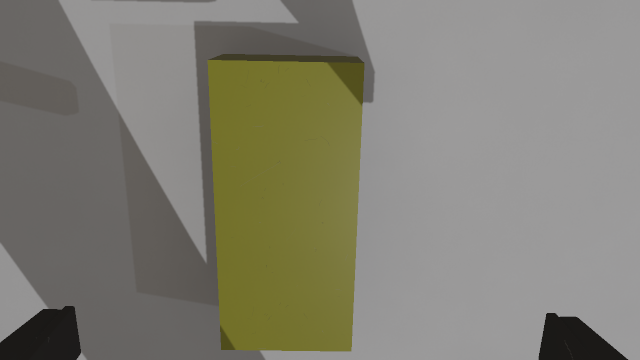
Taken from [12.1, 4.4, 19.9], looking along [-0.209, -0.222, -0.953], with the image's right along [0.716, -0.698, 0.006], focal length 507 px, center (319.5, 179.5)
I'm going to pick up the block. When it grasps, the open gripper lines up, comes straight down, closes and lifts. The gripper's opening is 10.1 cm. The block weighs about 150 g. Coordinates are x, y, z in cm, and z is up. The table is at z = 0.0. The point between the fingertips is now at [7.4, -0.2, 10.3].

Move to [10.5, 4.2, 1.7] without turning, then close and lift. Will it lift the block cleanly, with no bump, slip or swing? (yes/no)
yes
